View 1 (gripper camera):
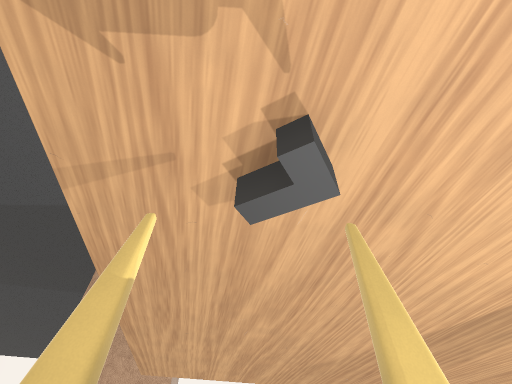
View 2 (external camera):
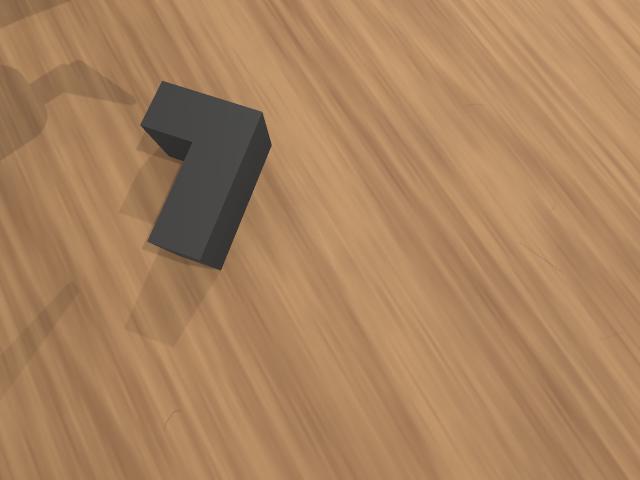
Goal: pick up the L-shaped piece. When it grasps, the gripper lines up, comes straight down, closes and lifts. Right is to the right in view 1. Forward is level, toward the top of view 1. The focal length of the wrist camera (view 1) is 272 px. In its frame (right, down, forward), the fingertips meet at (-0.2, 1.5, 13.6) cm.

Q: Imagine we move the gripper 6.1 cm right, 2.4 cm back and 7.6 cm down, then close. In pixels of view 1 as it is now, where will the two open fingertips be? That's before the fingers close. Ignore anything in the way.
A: (273, 161) and (399, 168)

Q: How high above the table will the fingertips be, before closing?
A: 1.4 cm

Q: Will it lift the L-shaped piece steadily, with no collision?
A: Yes
